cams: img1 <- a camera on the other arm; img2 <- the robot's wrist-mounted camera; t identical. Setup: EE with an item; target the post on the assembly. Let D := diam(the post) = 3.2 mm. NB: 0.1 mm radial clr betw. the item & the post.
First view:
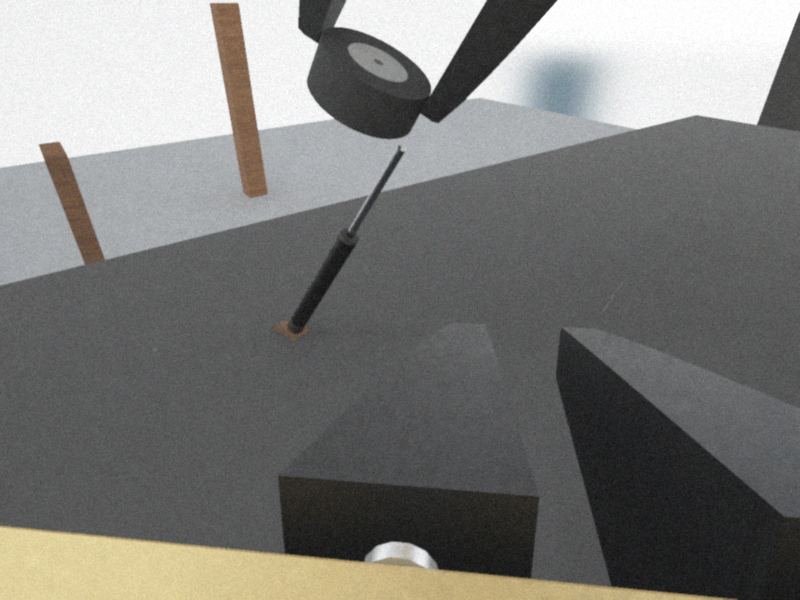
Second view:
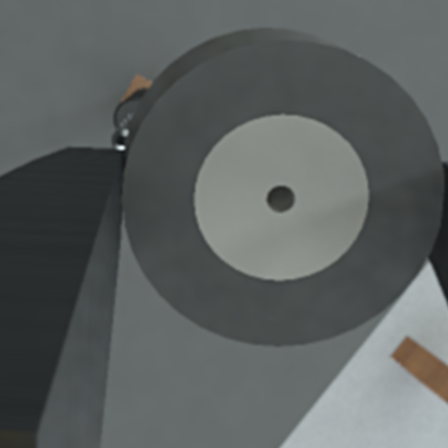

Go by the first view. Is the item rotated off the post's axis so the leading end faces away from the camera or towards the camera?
Towards

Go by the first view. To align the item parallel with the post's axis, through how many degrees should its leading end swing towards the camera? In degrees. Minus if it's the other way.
-9

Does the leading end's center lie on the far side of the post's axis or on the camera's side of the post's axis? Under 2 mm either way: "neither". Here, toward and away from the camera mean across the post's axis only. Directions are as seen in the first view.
Far side

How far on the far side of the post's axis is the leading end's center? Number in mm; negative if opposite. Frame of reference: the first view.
3.8

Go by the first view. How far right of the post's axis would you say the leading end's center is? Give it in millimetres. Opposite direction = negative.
-18.8

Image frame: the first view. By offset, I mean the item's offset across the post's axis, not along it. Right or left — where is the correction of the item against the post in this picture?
Right

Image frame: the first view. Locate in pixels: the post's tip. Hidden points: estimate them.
(402,146)

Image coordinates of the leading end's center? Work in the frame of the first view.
(360,104)

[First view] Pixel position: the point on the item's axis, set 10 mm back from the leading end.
(372,76)

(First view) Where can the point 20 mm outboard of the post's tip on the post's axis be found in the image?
(431,99)

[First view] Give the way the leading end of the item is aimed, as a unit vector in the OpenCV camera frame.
[-0.43, 0.61, 0.67]

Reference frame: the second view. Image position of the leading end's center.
(261,165)

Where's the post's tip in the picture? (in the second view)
(121,140)

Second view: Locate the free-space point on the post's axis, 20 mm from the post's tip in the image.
(113,155)

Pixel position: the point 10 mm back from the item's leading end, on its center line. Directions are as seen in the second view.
(273,187)

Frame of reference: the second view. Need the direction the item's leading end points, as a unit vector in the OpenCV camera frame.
[0.07, -0.20, 0.98]

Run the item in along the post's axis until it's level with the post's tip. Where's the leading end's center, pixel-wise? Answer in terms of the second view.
(258,163)

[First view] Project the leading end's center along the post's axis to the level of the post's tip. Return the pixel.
(357,111)
